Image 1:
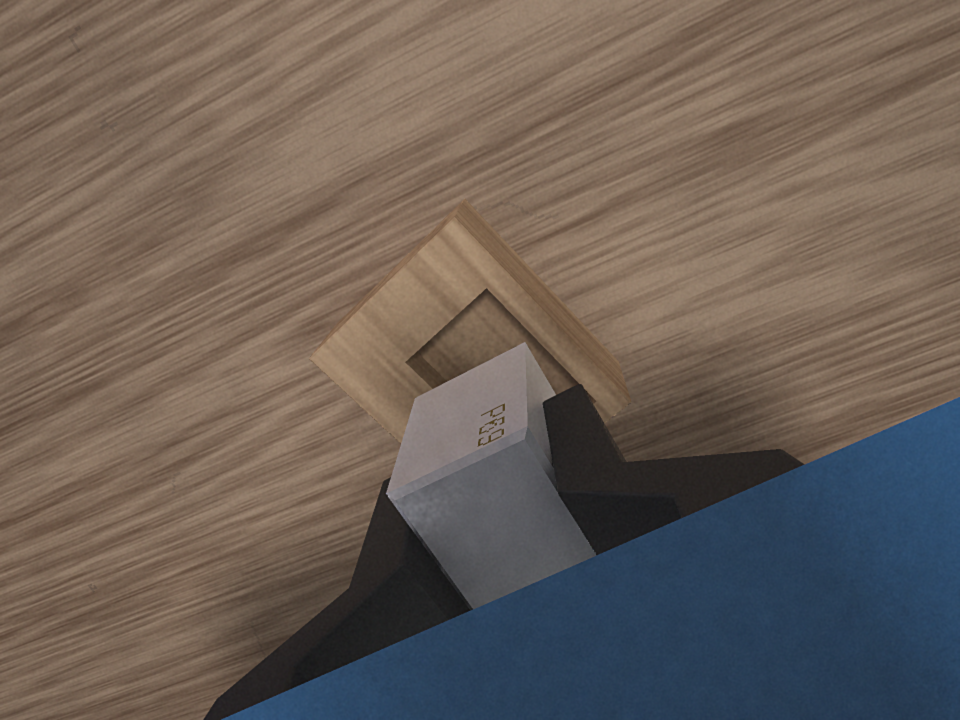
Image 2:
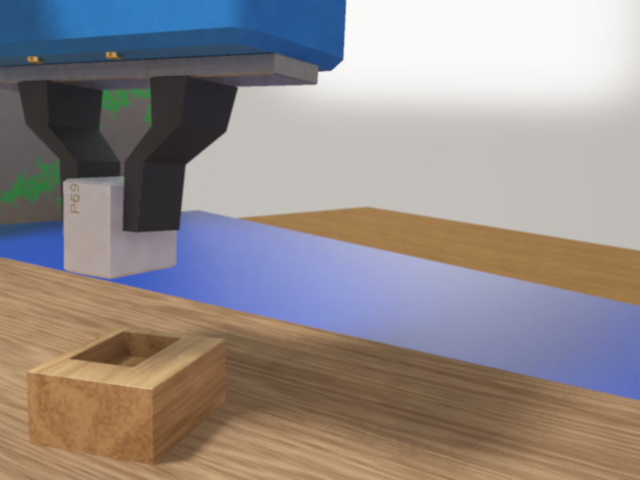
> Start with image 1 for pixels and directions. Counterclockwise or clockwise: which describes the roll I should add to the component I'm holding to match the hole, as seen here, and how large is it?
Counterclockwise, 14°.
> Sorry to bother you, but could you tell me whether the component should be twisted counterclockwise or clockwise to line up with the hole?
Counterclockwise
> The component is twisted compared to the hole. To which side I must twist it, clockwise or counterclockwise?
Counterclockwise
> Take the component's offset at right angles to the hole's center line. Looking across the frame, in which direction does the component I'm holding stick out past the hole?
To the right.
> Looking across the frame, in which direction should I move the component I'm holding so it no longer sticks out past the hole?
To the left.
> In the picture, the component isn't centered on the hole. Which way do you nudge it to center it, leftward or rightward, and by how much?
Leftward, 3.2 mm
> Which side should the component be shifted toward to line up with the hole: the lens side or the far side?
the far side
